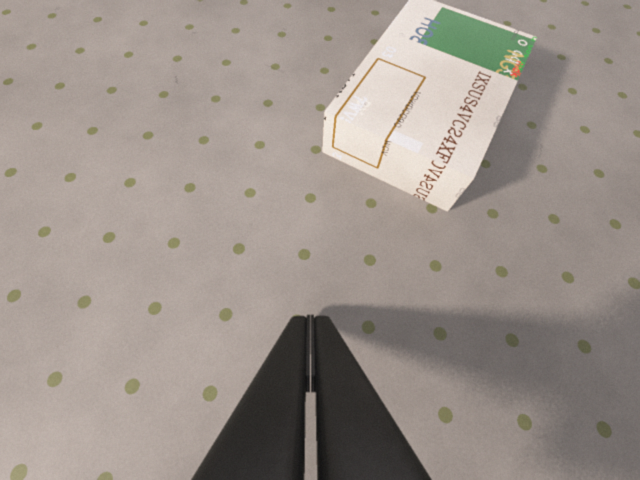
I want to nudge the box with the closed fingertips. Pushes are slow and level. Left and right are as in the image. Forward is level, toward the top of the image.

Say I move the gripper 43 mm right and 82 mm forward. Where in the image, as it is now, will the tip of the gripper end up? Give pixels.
[402, 145]

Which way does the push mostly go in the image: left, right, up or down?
up

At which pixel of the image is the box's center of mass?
[429, 94]

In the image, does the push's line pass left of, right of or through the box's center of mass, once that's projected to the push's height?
Through it

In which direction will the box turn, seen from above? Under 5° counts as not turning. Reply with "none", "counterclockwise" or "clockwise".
none
